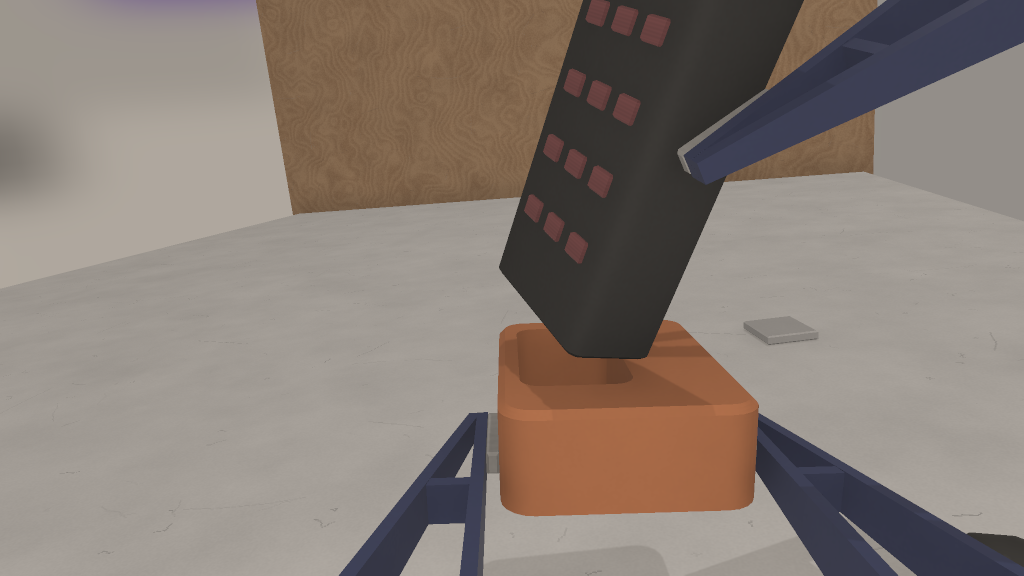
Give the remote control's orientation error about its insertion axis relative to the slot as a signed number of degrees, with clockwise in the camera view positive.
-25°

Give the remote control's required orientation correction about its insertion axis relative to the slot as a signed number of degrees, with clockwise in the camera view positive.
25°

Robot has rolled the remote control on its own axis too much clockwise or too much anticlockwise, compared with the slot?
anticlockwise

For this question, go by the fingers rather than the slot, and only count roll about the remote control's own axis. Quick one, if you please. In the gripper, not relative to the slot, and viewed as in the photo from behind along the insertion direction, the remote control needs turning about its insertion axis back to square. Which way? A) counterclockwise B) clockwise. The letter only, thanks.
B

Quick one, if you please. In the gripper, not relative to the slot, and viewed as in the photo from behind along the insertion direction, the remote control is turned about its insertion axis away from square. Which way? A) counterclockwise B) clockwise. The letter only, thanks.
A

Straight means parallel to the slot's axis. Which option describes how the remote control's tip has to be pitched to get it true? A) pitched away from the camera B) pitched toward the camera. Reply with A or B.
B

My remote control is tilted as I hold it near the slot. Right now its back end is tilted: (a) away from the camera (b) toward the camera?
b

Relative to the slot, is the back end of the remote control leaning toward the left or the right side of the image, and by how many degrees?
Toward the right side, 19 degrees

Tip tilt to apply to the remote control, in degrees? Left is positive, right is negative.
-19°

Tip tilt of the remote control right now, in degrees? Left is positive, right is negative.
+19°
